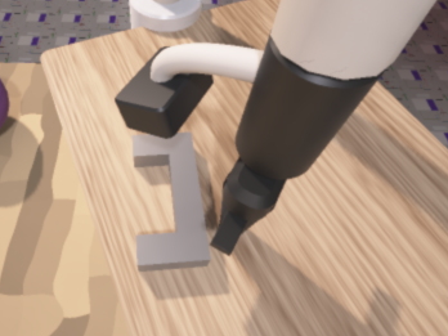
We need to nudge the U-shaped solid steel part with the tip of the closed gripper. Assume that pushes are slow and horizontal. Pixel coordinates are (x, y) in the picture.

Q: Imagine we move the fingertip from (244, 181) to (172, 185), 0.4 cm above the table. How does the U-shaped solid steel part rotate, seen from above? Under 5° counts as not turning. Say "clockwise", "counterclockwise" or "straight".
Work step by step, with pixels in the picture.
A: In the picture, it goes mostly left.
The center of mass is at (174, 195).
The push's line passes above the center of mass.
Pushing left, above the center of mass, turns it counterclockwise.
Answer: counterclockwise
